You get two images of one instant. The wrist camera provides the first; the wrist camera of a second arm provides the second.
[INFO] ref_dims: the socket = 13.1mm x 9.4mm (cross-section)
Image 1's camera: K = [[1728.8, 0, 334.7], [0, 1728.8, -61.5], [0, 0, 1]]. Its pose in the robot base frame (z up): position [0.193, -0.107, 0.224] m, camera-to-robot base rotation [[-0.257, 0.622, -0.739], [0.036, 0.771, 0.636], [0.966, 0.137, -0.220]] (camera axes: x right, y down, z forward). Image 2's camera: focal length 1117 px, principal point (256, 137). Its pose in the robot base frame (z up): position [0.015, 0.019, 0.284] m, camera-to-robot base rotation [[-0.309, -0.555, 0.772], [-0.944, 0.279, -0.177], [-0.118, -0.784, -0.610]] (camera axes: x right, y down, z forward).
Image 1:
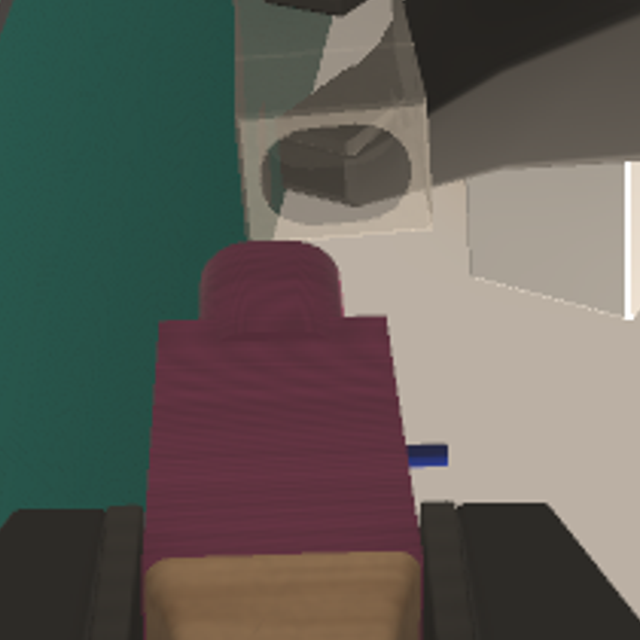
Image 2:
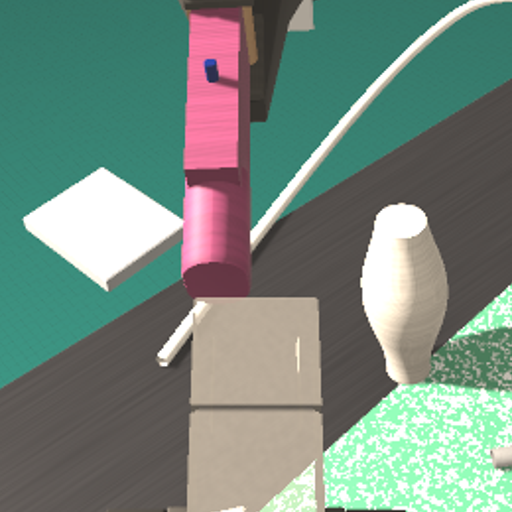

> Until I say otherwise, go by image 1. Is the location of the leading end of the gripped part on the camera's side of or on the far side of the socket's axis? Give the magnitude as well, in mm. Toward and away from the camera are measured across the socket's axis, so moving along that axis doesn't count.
far side, 5 mm
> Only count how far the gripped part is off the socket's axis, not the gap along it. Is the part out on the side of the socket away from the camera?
Yes
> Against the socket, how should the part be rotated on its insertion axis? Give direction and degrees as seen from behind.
Anticlockwise 4°
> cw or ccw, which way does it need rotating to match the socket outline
ccw
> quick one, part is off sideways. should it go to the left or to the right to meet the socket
to the right
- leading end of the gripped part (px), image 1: (270, 280)
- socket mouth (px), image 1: (335, 175)
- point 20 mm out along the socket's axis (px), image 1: (350, 301)
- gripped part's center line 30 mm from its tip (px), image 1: (279, 521)
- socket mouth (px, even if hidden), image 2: (256, 329)
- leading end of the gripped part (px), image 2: (216, 283)
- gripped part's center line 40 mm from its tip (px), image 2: (222, 19)
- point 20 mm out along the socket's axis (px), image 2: (256, 172)
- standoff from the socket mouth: 8 mm
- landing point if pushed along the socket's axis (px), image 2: (215, 352)
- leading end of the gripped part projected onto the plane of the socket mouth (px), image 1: (268, 228)
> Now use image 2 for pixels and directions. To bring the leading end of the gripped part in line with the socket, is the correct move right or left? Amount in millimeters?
right, 4 mm
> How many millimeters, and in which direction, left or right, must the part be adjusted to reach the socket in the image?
4 mm, right
